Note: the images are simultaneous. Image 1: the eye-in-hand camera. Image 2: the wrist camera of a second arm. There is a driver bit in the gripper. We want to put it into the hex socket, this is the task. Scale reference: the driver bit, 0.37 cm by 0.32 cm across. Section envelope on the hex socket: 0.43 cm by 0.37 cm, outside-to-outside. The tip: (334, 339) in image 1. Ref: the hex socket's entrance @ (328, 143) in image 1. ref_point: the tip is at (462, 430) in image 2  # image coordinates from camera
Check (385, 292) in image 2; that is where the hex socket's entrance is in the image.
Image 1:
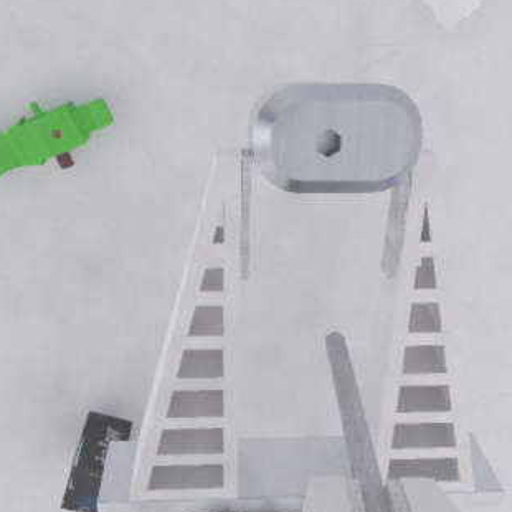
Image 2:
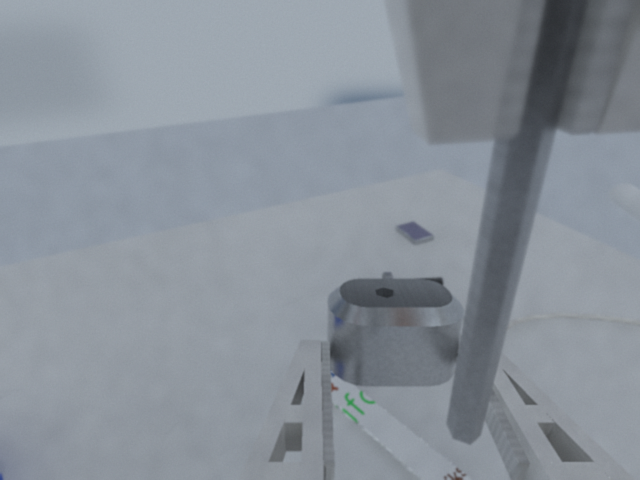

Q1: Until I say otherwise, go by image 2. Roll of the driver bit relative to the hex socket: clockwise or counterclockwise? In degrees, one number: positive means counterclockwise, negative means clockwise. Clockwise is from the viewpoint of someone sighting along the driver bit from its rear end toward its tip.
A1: +4
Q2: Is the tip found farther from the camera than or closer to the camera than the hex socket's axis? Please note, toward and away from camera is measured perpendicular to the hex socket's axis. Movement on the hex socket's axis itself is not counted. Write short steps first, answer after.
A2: Image 2: tip at (462, 430), hex socket at (385, 292)
Image 1: tip at (334, 339), hex socket at (328, 143)
Let g be the gap along the axis, d the offset away from image 2's camera, and s the offset to the right in image 2
s ≈ 12.7 mm
In image 2 it looks -14.5 mm out along the axis: 0.88 g + 0.47 d - 0.05 s = -14.5
In image 1 it looks 27.8 mm across the axis (down is positive): -0.99 d - 0.17 s = 27.8
Solving: g = 0.4 mm, d = -30.3 mm
Answer: Closer
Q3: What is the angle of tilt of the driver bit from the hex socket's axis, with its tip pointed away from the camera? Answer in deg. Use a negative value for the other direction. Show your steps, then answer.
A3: If it were straight, the driver bit would be seen about 46° from end-on
It's seen about 37° from end-on
Its rear end leans 46 - 37 = 9° closer to the camera, so its tip points farther from the camera
Answer: +9
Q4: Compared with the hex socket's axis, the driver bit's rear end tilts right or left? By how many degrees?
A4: 1° left
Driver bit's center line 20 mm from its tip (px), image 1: (352, 416)
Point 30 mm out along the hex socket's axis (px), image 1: (383, 174)
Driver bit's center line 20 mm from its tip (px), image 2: (492, 286)
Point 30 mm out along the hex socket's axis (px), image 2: (396, 137)
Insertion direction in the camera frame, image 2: [0.00, 0.94, 0.33]
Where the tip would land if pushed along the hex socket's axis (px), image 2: (462, 432)
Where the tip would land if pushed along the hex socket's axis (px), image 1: (333, 338)
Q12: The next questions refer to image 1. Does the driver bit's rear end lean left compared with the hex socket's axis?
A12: Yes
